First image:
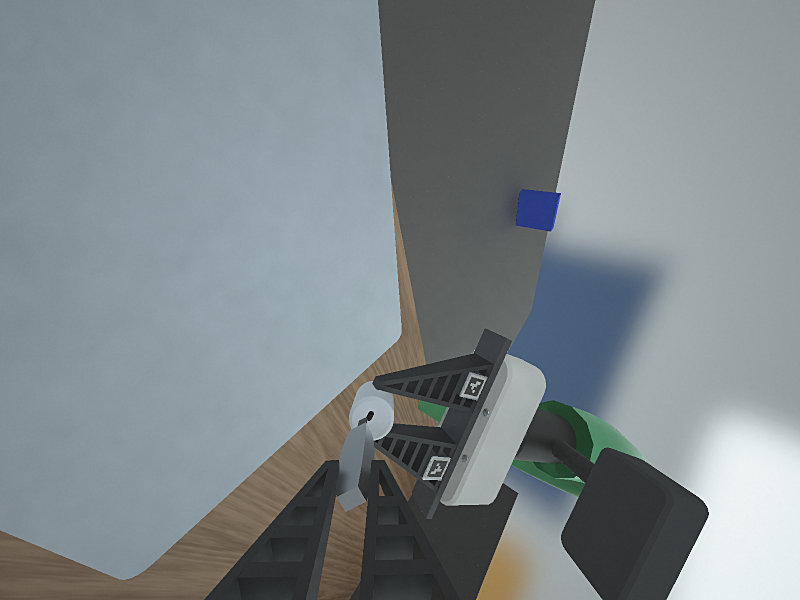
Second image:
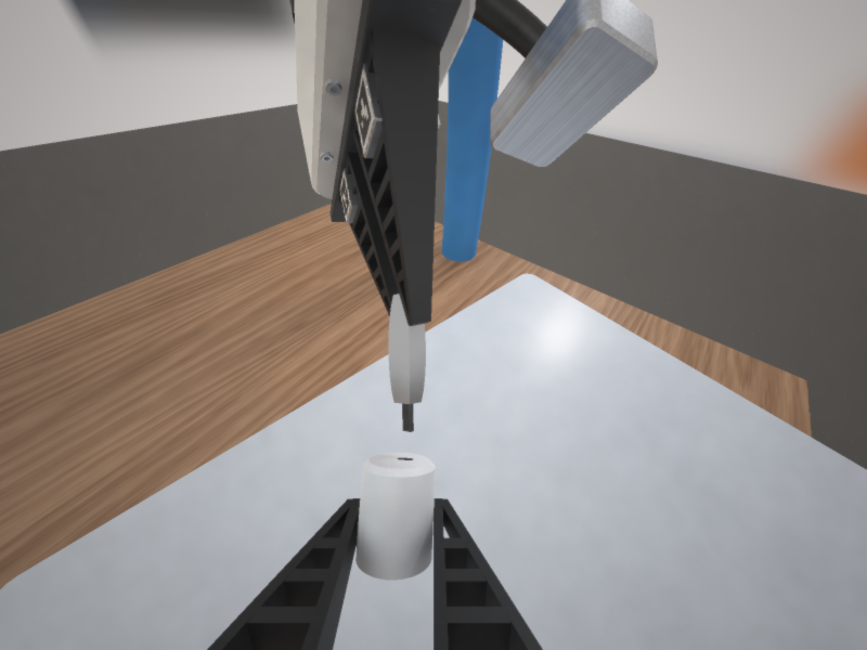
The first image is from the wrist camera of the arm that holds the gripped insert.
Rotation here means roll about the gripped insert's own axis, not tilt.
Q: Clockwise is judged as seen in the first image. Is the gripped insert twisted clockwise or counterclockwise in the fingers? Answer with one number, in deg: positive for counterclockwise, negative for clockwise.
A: 27
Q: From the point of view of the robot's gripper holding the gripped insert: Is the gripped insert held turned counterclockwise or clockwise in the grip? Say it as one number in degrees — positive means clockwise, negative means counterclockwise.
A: -27
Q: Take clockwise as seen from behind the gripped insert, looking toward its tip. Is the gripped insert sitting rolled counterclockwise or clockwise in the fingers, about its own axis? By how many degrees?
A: counterclockwise, 27°
